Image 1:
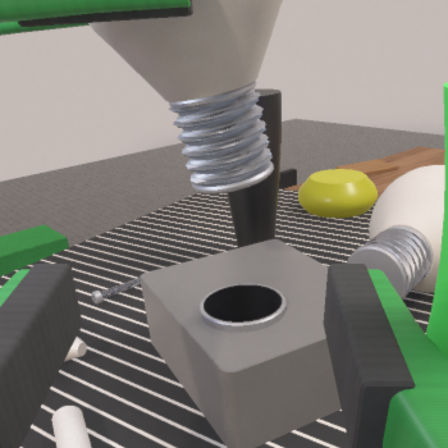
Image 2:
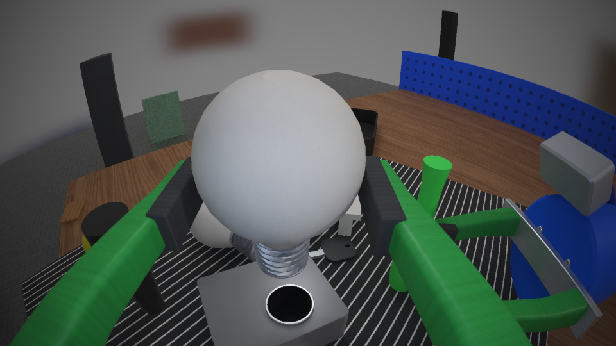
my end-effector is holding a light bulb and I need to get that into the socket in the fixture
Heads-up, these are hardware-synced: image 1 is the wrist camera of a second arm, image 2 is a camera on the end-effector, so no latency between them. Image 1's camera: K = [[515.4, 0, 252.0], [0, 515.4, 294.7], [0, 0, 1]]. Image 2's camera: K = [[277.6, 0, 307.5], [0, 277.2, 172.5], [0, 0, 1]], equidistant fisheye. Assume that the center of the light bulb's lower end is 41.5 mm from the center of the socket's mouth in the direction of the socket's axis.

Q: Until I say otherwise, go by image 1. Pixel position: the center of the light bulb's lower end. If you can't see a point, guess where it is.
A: (233, 178)
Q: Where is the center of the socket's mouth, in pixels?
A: (242, 302)
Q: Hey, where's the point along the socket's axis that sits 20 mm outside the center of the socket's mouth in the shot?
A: (238, 246)
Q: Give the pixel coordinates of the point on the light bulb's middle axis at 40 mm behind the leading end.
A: (197, 33)
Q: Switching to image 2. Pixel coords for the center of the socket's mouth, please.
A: (289, 303)
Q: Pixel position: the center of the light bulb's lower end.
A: (282, 257)
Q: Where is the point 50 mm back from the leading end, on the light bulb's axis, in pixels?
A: (279, 178)
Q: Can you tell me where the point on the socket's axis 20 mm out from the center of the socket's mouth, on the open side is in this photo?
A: (287, 283)
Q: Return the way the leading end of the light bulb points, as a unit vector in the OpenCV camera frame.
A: [-0.04, 0.77, 0.64]
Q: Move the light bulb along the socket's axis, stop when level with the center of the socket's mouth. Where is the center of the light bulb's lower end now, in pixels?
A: (286, 303)
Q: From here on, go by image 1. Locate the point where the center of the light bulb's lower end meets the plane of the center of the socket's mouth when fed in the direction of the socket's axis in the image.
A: (242, 299)
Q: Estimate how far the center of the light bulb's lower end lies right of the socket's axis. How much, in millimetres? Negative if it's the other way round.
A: 0.1
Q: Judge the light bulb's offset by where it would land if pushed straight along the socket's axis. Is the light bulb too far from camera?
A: Yes
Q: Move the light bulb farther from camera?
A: No
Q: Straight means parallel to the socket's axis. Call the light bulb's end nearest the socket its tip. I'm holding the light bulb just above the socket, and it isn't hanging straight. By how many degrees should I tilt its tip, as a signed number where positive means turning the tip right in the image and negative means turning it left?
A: -9°
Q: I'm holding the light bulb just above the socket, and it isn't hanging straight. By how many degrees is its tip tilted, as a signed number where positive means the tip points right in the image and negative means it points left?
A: 9°
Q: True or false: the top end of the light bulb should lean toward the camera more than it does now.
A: False
